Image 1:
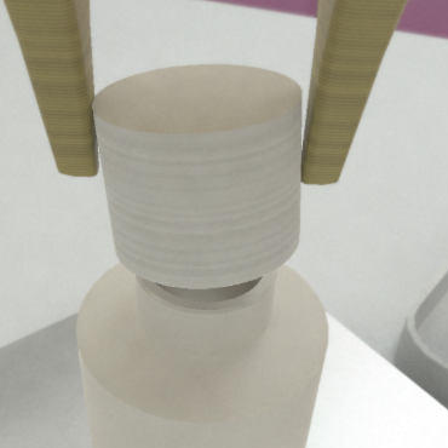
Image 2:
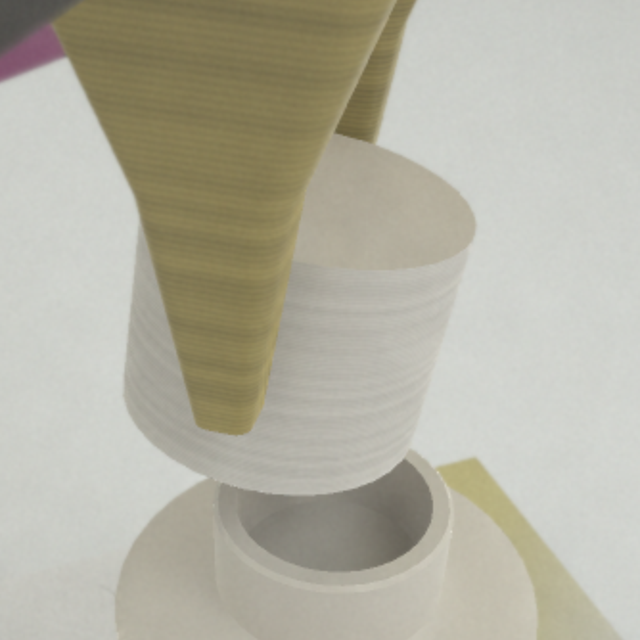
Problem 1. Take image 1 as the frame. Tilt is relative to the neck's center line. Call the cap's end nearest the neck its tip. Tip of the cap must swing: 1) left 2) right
1

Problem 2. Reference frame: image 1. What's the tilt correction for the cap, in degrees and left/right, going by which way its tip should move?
5° left

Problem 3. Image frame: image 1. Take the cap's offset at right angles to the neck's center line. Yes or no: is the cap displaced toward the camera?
Yes

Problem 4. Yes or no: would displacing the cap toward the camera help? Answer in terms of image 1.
No

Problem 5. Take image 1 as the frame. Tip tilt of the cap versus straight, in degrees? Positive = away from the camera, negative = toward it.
-7°
